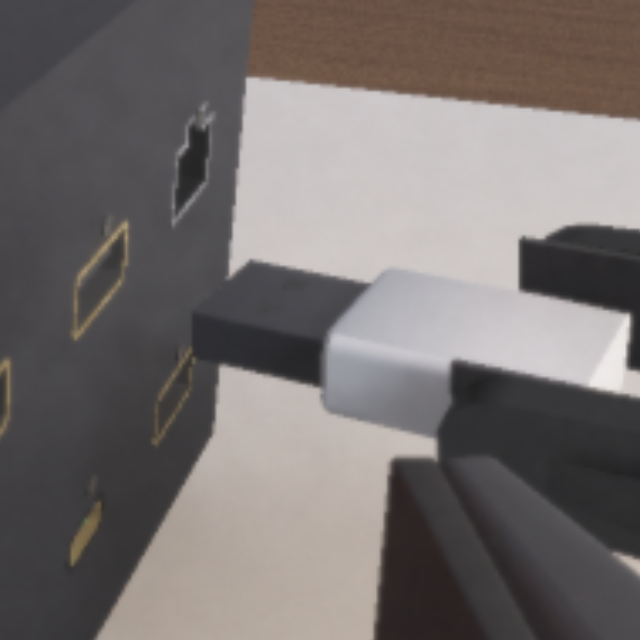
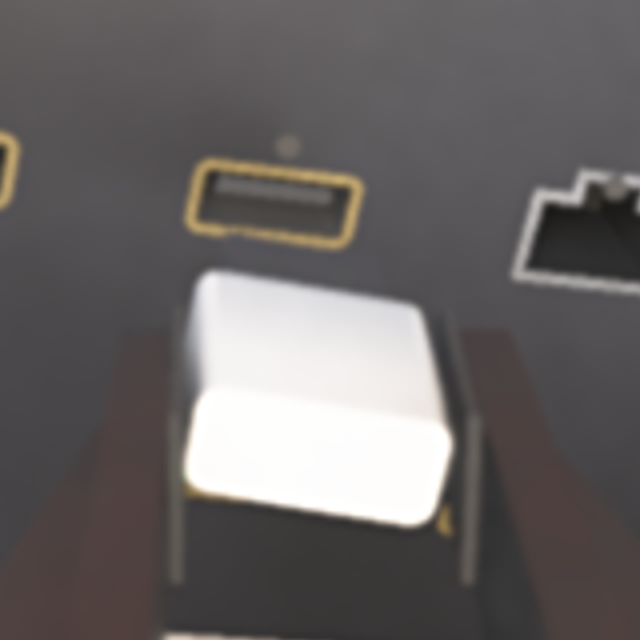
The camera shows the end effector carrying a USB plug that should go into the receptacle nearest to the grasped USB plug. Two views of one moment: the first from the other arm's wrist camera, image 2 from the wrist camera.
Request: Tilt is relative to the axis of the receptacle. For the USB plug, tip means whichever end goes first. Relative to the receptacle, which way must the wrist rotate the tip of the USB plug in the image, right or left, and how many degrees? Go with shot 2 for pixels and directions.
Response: Left, 5 degrees
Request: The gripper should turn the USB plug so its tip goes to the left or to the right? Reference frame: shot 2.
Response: So the tip goes to the left.
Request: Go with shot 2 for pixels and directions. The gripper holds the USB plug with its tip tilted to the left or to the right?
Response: The tip is tilted to the right.
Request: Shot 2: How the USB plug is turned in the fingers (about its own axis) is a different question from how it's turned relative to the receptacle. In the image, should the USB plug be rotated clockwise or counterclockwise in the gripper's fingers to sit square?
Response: counterclockwise
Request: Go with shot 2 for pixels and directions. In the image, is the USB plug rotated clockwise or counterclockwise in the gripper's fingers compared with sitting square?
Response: clockwise
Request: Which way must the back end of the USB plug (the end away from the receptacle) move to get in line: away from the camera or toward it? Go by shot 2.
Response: Away from the camera
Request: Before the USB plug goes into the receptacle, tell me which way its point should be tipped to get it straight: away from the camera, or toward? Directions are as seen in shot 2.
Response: Toward
